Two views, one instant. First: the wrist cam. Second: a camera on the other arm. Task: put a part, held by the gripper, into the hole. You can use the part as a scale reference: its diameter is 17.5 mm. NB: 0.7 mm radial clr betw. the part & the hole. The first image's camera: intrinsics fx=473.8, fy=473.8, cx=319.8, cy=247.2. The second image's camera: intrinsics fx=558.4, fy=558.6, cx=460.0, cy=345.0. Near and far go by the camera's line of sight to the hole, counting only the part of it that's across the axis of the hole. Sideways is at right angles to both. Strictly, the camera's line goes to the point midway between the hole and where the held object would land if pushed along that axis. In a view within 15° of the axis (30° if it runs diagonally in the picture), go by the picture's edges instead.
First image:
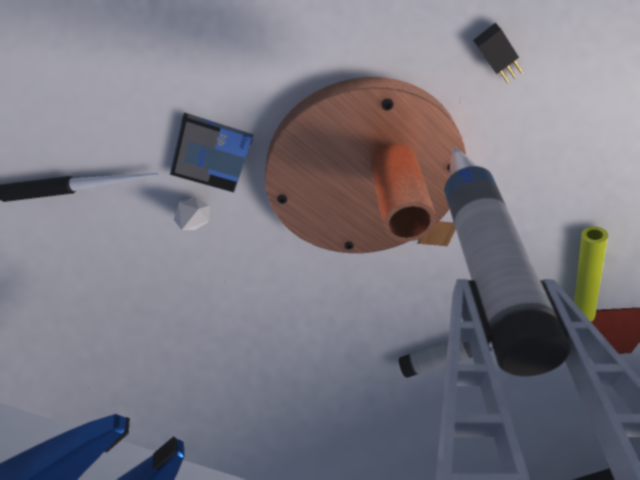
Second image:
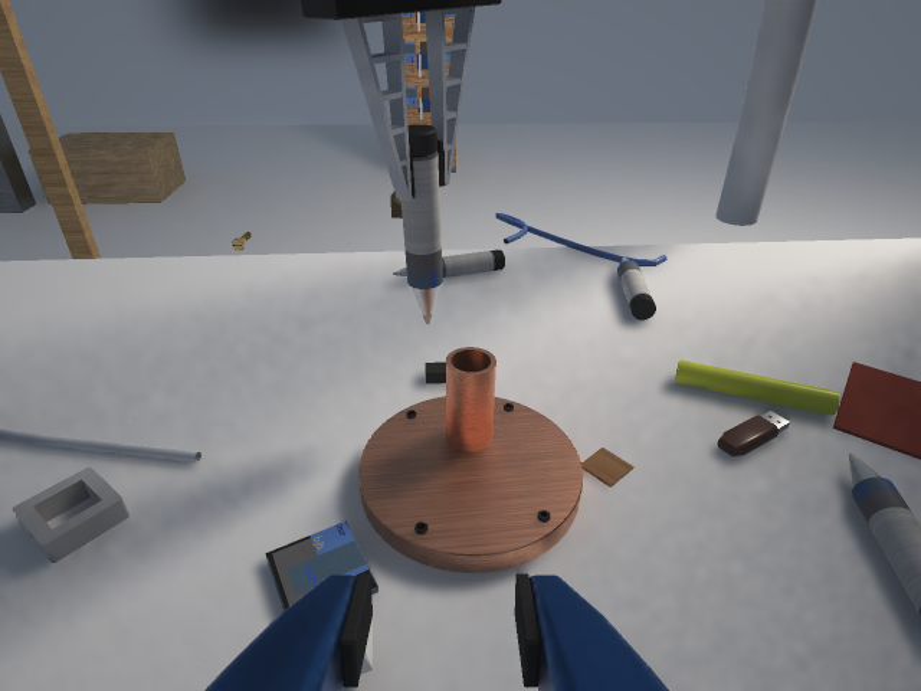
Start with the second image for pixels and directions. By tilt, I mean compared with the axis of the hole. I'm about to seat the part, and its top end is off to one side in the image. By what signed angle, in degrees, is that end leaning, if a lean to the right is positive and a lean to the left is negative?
-2°
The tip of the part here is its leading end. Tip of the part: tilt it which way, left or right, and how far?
2° to the left
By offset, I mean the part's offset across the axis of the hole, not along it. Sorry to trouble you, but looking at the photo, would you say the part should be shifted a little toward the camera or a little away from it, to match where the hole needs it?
toward
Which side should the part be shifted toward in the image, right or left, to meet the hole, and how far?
Right, 21 mm
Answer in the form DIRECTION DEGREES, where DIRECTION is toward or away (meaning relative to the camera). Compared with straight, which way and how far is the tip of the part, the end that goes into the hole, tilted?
away 2
